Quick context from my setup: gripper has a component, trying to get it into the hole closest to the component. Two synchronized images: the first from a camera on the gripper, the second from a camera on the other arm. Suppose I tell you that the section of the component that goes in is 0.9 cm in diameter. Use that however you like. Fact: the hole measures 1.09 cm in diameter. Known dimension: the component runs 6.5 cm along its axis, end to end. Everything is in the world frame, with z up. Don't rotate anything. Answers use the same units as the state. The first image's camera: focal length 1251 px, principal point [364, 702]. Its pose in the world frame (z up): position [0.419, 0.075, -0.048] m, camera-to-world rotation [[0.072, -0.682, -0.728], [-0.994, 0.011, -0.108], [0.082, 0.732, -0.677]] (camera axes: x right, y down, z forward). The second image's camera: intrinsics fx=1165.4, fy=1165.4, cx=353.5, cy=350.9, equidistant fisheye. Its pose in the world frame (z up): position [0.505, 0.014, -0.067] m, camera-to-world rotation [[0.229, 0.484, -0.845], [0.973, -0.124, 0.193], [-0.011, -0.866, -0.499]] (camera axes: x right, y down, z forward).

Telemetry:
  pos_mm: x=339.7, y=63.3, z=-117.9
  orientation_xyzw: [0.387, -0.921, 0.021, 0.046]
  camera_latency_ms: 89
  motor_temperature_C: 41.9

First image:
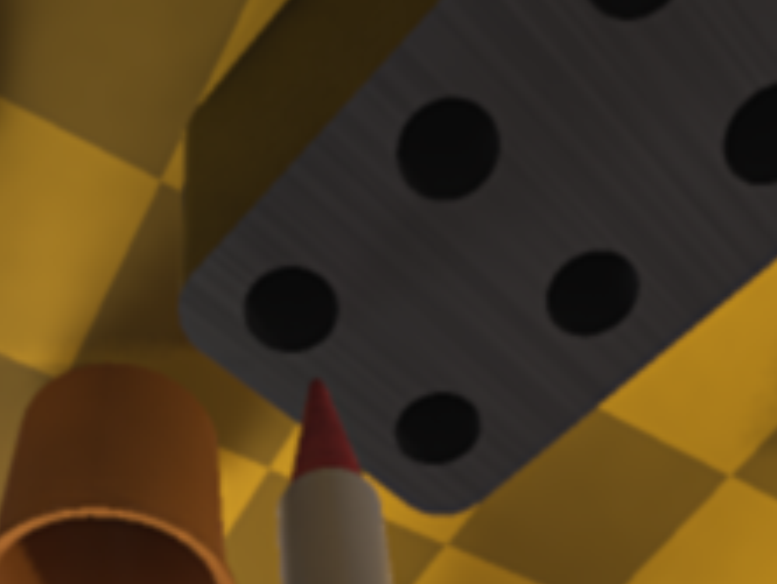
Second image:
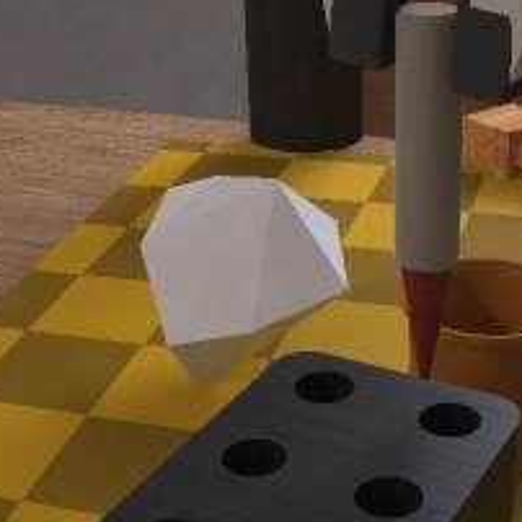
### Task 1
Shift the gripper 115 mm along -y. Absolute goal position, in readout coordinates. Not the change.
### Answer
x=339.7, y=-51.7, z=-117.9
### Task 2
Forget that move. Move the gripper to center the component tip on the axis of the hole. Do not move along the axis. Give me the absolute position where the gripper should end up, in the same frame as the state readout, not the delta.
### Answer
x=346.0, y=66.2, z=-117.9
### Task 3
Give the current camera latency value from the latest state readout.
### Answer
89 ms
